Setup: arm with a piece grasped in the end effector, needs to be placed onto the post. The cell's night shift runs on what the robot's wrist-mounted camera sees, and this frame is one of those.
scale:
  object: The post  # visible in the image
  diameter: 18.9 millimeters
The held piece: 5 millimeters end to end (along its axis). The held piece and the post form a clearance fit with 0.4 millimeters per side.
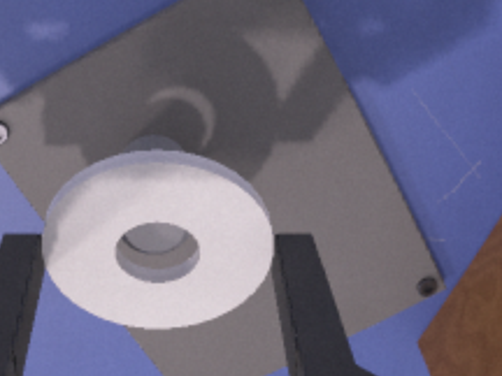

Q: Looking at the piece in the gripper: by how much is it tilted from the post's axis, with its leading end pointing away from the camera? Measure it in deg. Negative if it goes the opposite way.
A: -12
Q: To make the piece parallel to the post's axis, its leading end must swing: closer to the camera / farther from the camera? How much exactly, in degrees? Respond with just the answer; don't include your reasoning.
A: farther, 12°
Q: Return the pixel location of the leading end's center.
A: (157, 239)
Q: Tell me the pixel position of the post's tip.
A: (154, 226)
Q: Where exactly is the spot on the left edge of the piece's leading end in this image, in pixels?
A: (44, 239)
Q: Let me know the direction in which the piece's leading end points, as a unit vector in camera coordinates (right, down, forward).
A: [-0.01, -0.61, 0.79]
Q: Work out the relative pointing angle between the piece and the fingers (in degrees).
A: 11°
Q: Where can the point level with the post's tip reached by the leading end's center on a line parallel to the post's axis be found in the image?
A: (157, 227)
